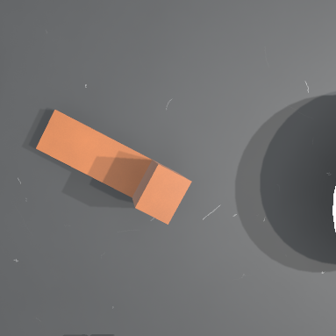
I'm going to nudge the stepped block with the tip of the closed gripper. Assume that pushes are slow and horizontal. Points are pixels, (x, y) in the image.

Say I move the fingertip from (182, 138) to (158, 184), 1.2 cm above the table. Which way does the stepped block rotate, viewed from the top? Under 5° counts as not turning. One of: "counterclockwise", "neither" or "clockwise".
clockwise

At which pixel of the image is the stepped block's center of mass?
(129, 172)
